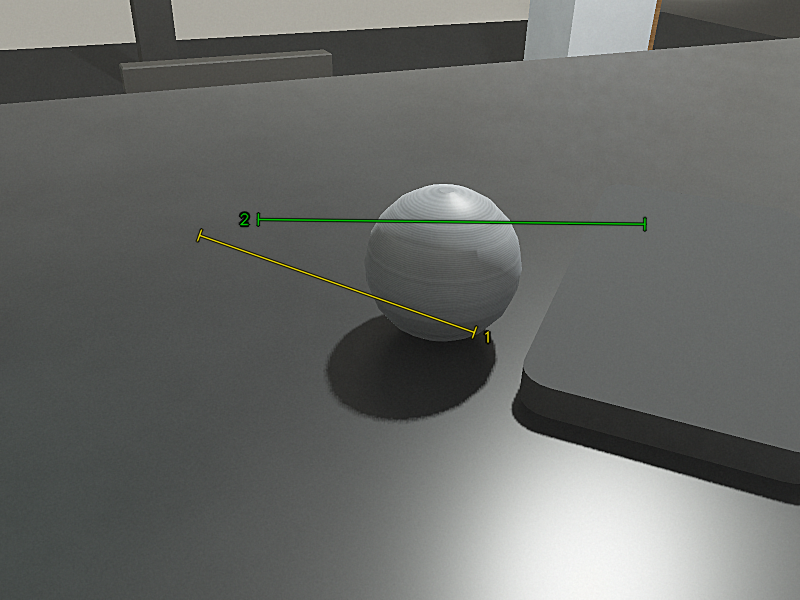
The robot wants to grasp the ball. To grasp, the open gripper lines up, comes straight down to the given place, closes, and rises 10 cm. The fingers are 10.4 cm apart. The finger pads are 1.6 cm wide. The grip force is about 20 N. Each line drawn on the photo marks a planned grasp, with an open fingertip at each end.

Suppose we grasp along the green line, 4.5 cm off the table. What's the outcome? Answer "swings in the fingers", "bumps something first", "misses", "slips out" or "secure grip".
misses
